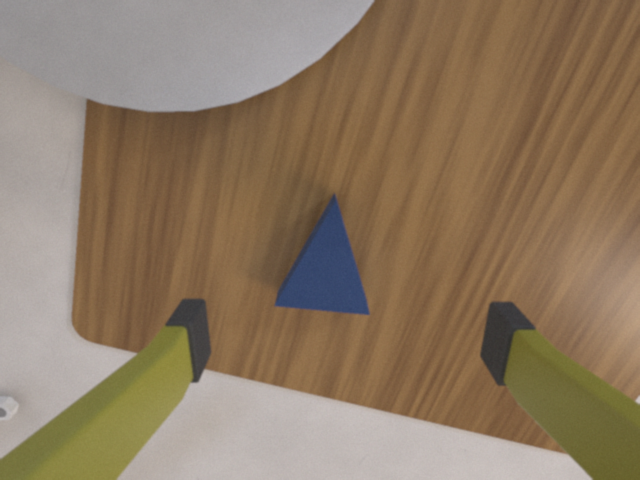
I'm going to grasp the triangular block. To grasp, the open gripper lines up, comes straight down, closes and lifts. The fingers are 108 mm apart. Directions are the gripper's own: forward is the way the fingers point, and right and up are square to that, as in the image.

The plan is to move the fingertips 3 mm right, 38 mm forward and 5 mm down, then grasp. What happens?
The fingers miss it, and close on air.

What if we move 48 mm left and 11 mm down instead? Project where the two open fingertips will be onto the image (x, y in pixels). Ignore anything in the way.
[93, 349] and [360, 352]

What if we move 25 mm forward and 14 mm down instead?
[226, 323] and [457, 325]
